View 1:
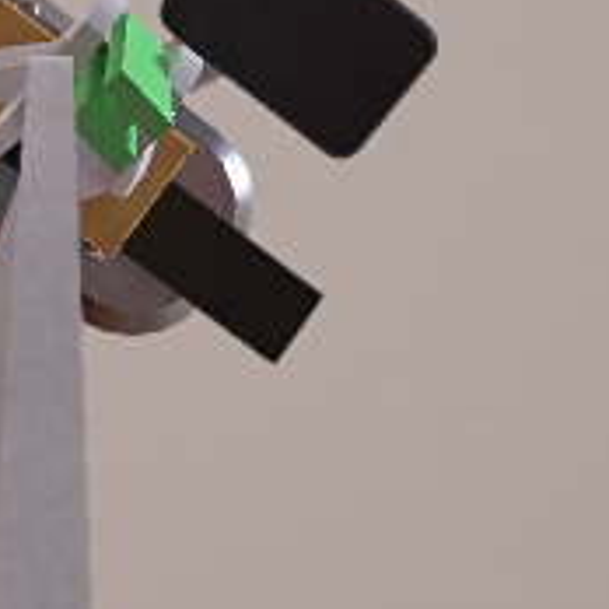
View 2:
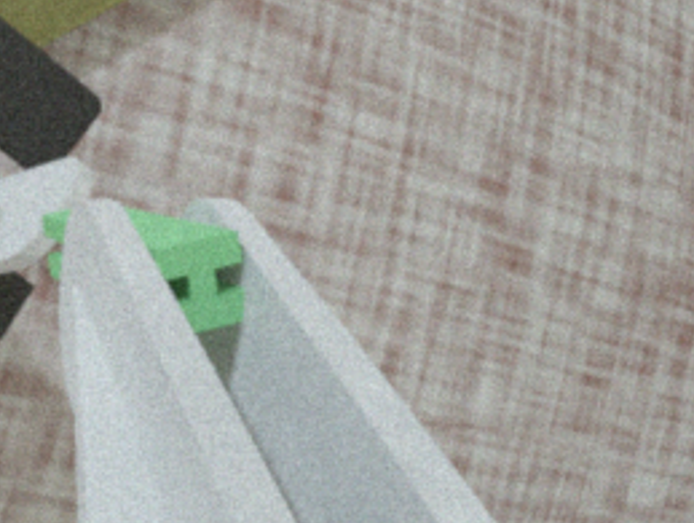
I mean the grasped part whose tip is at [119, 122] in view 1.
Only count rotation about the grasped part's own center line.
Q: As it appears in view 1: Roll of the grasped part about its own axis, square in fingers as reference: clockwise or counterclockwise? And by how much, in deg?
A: 10.4° clockwise
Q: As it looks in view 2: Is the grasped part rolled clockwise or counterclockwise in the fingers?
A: Counterclockwise
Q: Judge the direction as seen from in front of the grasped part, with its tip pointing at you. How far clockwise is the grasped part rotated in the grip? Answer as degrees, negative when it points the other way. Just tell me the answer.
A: 10.4
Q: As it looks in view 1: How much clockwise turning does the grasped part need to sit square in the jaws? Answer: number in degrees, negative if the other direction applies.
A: -10.4
